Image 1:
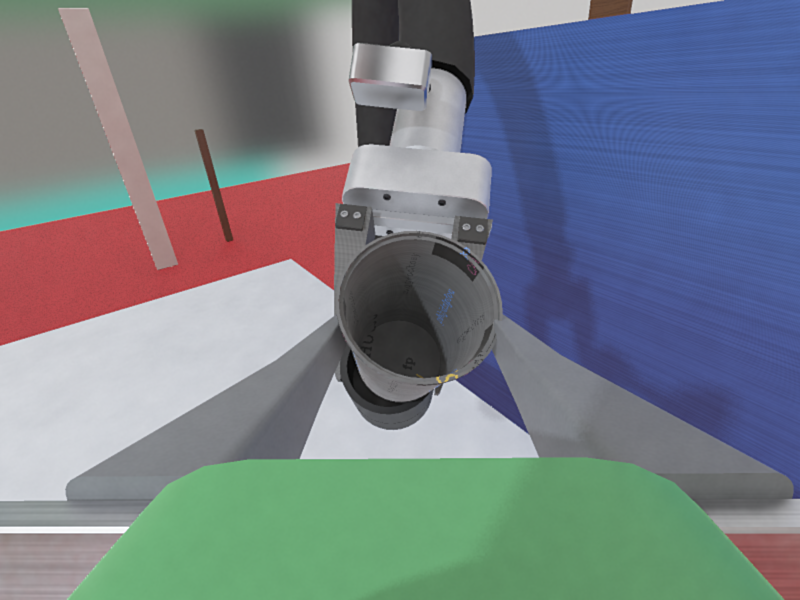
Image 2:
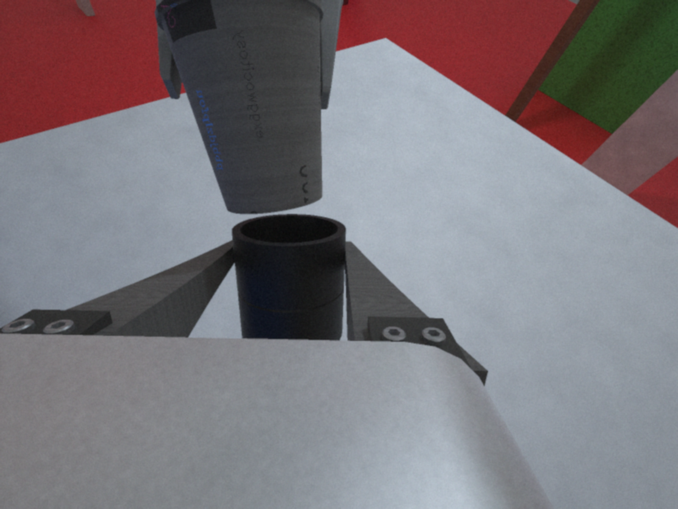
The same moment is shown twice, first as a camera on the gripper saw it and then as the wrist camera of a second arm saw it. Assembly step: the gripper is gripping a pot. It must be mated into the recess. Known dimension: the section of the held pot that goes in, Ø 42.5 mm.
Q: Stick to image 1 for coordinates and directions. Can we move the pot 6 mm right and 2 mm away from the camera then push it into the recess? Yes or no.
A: No. That move goes the wrong way. Tilt the pot's rear end 7.2° left, pivoting on its tip. Move the pot 6 mm left and 2 mm away from the camera. Then push it straight in.
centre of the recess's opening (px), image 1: (388, 364)
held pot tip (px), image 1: (400, 358)
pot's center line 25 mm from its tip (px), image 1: (405, 342)
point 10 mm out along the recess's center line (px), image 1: (387, 358)
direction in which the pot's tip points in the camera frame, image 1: [-0.10, 0.42, 0.90]
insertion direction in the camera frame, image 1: [0.02, 0.42, 0.91]
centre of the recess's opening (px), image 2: (290, 227)
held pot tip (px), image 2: (275, 201)
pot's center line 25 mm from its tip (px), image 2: (265, 142)
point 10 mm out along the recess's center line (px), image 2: (289, 206)
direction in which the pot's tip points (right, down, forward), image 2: [0.10, 0.92, 0.37]
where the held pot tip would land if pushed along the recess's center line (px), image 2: (276, 227)
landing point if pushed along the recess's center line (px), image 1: (400, 365)
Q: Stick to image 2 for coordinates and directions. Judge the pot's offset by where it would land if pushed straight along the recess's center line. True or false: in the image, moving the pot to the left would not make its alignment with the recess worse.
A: False
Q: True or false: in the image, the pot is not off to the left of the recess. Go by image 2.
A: False
